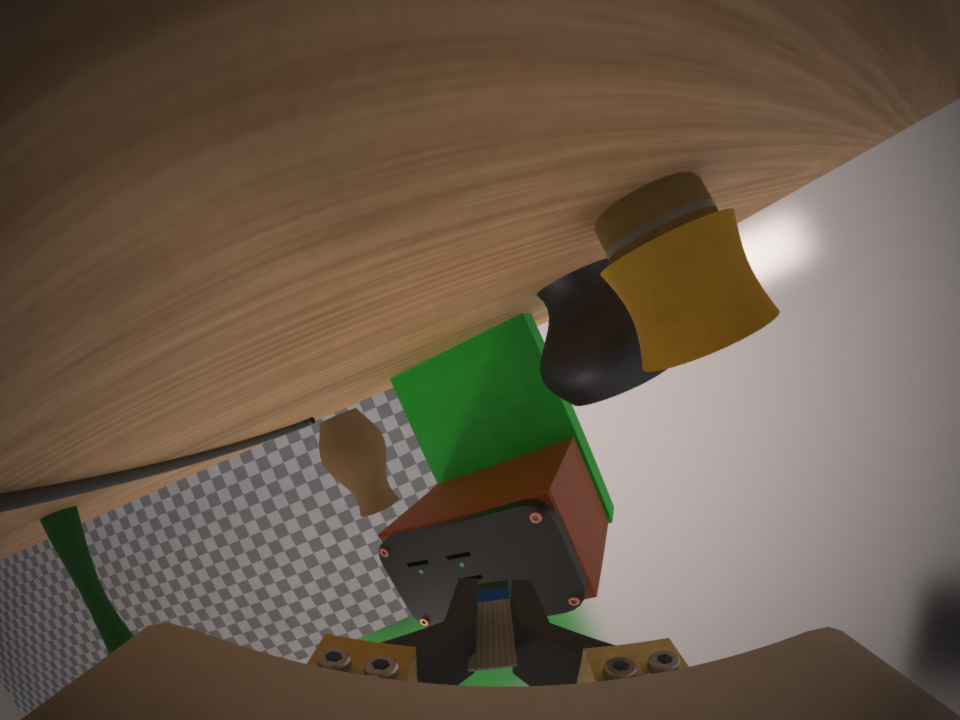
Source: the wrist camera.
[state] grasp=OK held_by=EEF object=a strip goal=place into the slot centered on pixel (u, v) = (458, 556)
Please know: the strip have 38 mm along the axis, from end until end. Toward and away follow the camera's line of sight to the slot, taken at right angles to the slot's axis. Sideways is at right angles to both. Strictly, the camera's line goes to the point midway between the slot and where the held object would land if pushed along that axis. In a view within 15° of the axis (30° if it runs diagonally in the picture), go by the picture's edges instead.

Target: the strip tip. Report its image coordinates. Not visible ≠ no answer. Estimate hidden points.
(490, 583)
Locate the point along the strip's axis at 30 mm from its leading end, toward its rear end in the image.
(491, 646)
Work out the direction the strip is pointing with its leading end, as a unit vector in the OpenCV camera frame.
[0.02, 0.02, 1.00]
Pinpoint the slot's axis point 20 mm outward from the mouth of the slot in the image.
(435, 585)
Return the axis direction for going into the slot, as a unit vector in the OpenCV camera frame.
[0.35, -0.12, 0.93]
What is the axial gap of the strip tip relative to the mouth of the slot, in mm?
31 mm
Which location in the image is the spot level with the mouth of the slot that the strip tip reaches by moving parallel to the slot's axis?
(518, 533)
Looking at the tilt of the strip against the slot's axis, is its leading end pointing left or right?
Left
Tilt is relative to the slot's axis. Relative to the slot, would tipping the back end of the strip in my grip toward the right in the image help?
No
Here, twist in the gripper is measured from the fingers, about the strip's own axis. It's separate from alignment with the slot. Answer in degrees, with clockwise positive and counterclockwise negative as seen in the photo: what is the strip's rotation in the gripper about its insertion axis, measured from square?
-11°
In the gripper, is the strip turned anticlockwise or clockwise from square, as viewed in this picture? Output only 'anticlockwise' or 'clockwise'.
anticlockwise
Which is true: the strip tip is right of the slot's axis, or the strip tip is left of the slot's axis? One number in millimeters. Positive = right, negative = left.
14
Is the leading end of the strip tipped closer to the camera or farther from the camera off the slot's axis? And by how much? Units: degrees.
Farther, 17 degrees
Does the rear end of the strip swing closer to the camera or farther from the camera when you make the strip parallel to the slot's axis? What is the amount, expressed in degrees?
Farther, 17 degrees
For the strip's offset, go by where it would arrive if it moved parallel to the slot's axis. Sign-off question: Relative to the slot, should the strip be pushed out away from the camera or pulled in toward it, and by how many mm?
Out away from the camera, 24 mm
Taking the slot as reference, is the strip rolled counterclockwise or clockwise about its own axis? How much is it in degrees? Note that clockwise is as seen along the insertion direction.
Clockwise, 16 degrees
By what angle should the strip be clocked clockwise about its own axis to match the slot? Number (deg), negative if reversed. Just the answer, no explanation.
-16
